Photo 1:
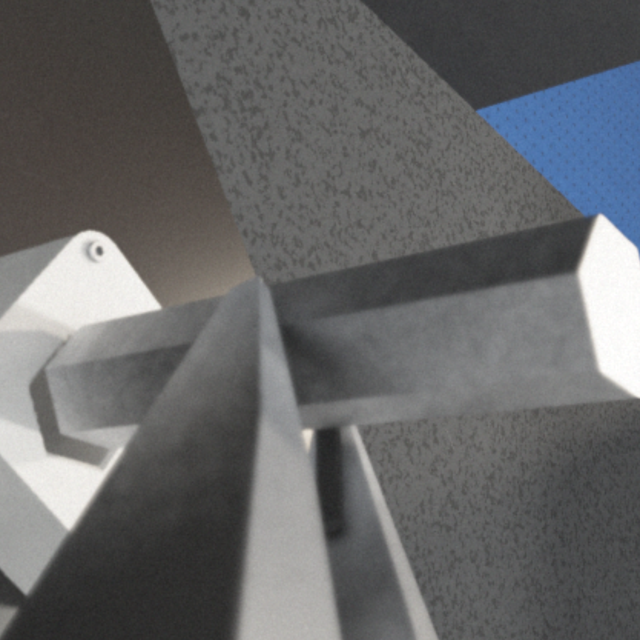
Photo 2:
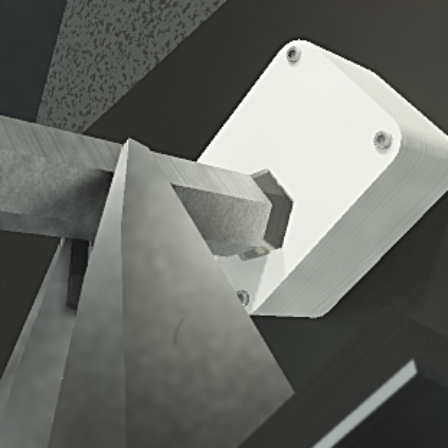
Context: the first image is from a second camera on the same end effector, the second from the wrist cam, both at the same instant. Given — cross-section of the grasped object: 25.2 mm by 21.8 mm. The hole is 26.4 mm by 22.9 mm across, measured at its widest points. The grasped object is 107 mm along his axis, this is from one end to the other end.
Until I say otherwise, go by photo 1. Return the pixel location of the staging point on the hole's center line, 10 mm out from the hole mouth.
(118, 398)
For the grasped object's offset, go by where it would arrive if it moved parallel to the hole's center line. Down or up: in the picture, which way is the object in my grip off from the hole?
up
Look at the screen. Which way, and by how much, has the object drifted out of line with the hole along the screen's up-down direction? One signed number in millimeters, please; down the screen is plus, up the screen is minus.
-3 mm
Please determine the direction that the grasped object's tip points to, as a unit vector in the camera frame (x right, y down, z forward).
[-0.78, 0.16, 0.61]
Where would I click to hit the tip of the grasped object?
(96, 387)
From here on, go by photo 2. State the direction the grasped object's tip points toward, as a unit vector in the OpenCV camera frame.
[0.77, 0.18, 0.61]
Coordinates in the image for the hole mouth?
(254, 214)
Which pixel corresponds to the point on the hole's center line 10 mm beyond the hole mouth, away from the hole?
(232, 210)
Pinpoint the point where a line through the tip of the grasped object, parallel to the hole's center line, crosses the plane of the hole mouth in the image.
(247, 217)
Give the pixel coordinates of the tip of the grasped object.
(238, 215)
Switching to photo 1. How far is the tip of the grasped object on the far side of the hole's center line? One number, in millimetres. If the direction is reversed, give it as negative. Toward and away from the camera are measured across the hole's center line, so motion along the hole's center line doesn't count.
0
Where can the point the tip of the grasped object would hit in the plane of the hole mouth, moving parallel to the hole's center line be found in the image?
(81, 389)
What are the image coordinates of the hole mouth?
(85, 403)
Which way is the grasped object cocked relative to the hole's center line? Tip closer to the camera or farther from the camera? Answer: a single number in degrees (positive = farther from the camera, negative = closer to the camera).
0
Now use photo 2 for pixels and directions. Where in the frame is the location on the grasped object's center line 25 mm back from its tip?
(177, 205)
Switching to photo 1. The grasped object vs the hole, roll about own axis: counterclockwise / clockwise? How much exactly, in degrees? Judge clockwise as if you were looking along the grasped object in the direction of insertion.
0°
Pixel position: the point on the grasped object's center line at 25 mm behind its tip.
(185, 373)
